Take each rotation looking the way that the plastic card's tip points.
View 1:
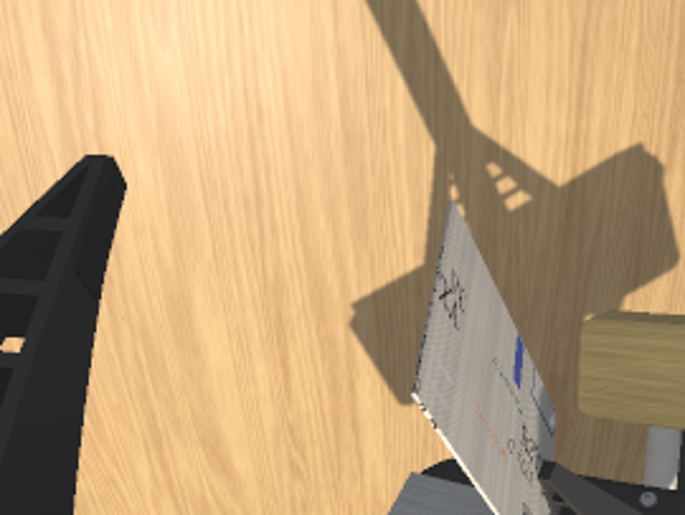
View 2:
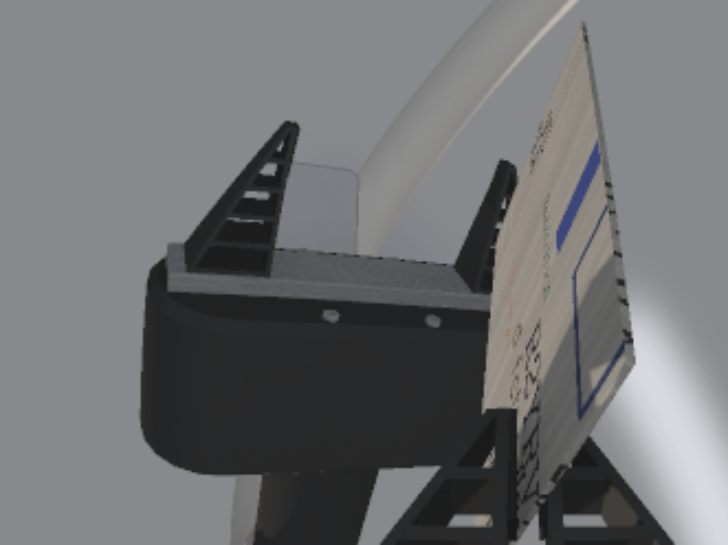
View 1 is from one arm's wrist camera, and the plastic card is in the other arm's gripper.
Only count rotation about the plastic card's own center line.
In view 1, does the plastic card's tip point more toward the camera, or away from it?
toward
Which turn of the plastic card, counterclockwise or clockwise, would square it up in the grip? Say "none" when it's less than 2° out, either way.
counterclockwise
